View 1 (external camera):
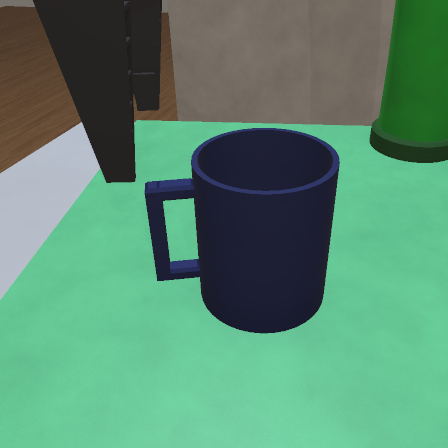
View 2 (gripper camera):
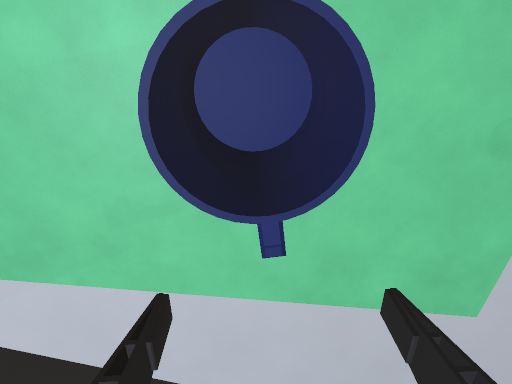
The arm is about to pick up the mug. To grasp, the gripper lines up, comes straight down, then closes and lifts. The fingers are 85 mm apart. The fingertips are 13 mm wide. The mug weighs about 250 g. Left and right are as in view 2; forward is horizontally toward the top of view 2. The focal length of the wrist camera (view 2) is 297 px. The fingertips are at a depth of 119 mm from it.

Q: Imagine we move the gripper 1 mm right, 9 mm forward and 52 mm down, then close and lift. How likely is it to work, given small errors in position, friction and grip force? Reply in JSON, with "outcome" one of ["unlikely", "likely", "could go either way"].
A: {"outcome": "likely"}
